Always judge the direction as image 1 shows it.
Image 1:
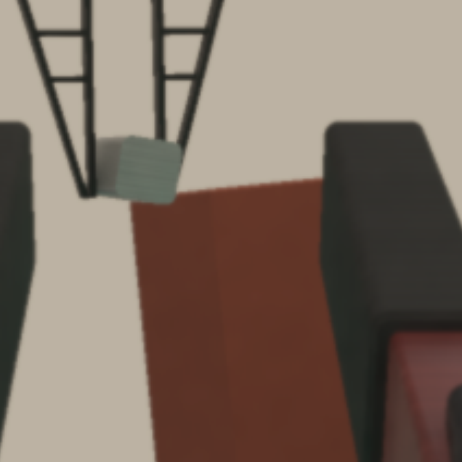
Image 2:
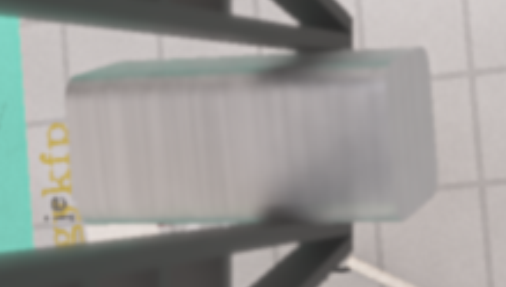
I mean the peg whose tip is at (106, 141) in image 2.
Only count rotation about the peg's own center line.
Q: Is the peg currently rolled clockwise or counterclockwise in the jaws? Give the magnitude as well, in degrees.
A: Clockwise, 11°
